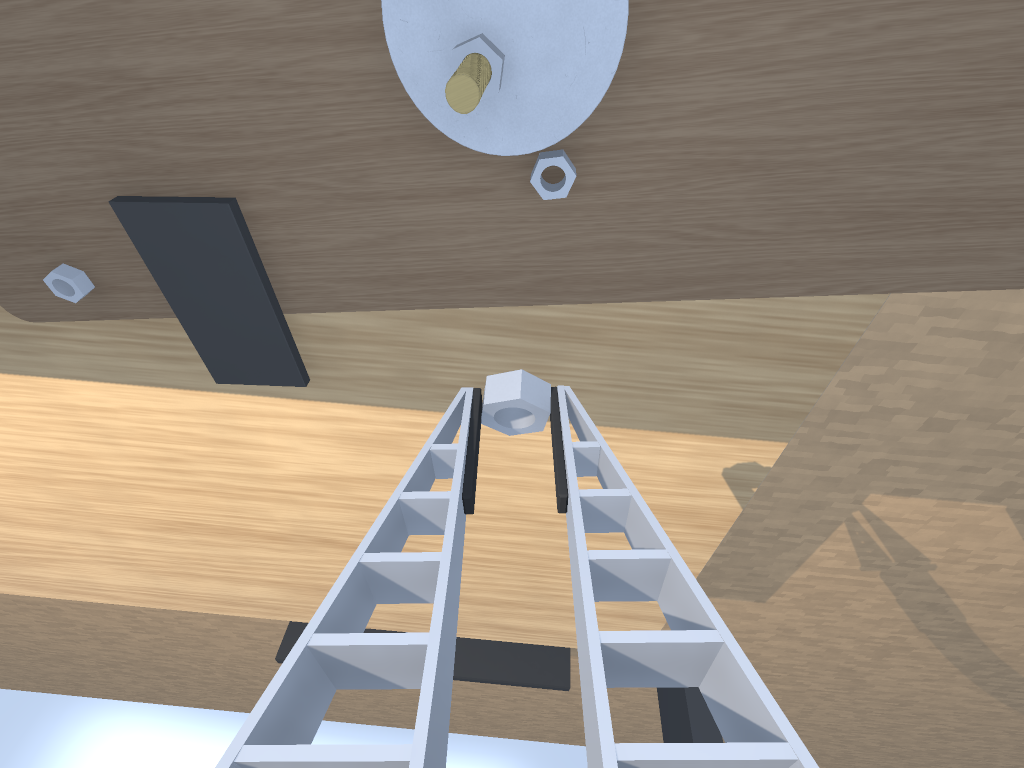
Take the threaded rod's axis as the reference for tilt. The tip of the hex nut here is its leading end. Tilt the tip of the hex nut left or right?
Right
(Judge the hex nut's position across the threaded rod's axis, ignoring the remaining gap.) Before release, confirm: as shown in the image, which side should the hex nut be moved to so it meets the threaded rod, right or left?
Left
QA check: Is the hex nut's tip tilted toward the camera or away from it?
The tip is tilted 12° toward the camera.
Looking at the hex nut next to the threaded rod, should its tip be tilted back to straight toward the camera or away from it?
Its tip should be tilted back away from the camera.
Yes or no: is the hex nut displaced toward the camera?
No
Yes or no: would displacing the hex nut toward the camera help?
Yes
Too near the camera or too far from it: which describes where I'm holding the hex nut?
Too far from it.
